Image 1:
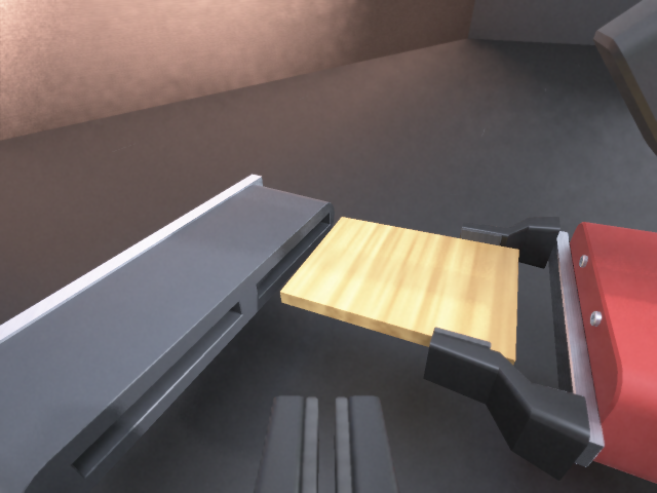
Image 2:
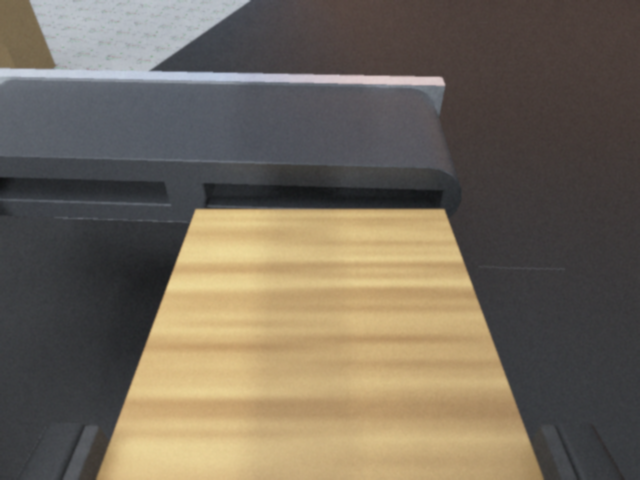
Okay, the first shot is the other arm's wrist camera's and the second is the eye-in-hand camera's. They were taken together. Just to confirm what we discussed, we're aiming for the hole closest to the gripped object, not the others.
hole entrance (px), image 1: (299, 249)
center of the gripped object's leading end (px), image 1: (315, 253)
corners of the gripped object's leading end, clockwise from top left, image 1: (341, 216), (341, 226), (281, 302), (279, 291)
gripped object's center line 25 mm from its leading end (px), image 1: (361, 264)
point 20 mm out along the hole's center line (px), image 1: (333, 260)
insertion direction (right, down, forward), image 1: [-0.88, -0.27, 0.38]
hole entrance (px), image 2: (321, 198)
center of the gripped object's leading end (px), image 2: (319, 217)
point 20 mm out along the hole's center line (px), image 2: (318, 243)
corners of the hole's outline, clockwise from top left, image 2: (202, 184), (443, 191), (438, 213), (207, 206)
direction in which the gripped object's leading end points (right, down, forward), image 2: [0.00, -0.64, 0.77]
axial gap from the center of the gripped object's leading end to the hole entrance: 10.0 mm
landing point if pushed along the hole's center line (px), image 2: (321, 197)
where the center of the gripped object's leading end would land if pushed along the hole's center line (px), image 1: (298, 248)
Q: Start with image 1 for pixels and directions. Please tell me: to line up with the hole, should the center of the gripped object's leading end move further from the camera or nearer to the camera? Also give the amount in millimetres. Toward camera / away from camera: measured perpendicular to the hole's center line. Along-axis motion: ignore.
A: 0.5 mm further
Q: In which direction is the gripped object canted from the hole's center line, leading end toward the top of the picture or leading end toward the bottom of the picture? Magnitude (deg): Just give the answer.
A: 4° down
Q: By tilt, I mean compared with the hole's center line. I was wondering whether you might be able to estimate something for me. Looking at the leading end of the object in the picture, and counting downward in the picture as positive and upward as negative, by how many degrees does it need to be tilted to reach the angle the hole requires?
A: -4°
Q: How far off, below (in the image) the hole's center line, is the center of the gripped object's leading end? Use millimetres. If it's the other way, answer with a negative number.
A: -0.5
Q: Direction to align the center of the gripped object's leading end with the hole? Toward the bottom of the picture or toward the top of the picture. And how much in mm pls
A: 0.5 mm down
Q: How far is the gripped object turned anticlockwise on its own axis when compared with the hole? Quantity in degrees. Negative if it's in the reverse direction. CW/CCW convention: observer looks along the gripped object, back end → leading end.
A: 0
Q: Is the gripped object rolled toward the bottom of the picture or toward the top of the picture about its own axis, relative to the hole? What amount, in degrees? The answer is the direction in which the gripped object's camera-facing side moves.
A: 0°
